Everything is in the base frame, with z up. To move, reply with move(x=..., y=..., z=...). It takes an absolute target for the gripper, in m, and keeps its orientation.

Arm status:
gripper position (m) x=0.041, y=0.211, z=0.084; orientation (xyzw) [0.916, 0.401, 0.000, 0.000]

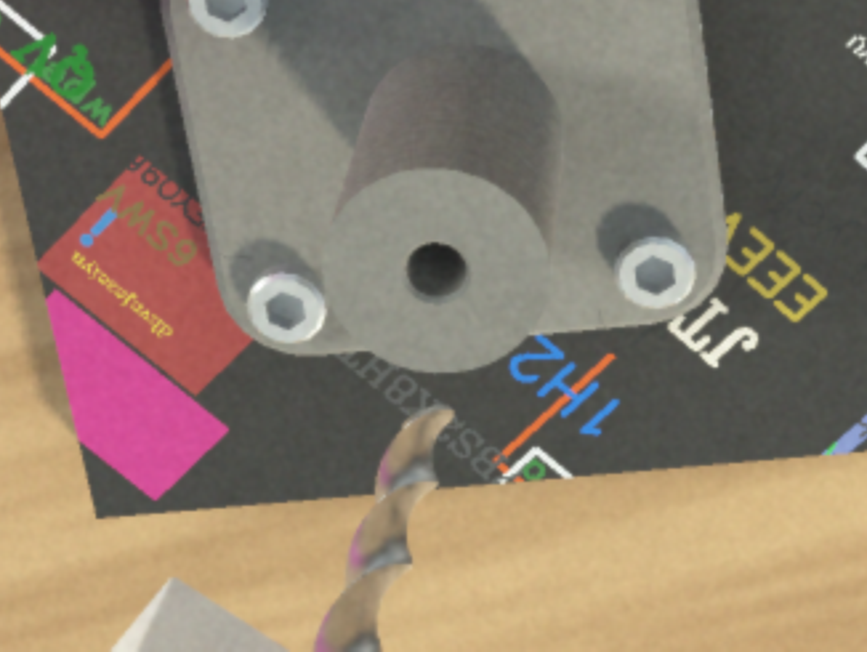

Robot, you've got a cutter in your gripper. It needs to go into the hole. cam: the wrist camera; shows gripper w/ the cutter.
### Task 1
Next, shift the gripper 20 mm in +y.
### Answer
move(x=0.041, y=0.231, z=0.084)
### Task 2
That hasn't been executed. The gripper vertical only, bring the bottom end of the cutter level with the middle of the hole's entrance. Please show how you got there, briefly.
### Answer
Now at x=0.041, y=0.211, z=0.084
Move by x=0.000, y=0.000, z=-0.021
x: 0.041 + 0.000 = 0.041
y: 0.211 + 0.000 = 0.211
z: 0.084 - 0.021 = 0.063
Answer: move(x=0.041, y=0.211, z=0.063)
